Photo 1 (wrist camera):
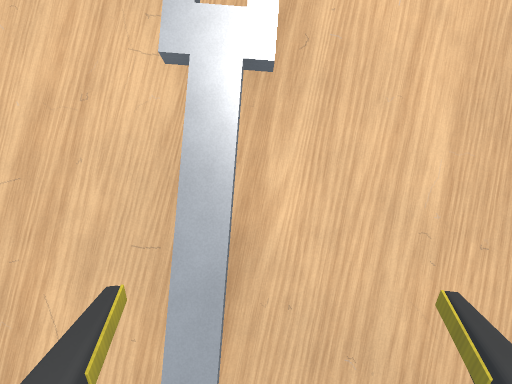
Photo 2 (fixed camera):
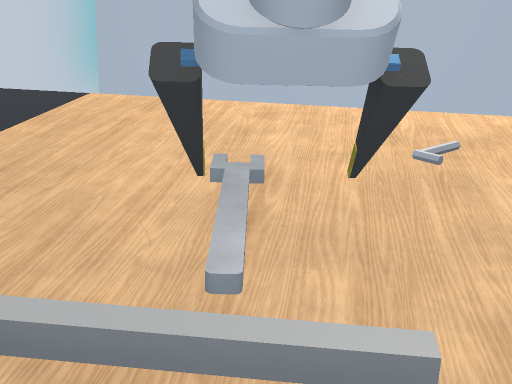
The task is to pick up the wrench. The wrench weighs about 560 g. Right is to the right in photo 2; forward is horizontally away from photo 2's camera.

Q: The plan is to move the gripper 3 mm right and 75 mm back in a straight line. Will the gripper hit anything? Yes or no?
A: No
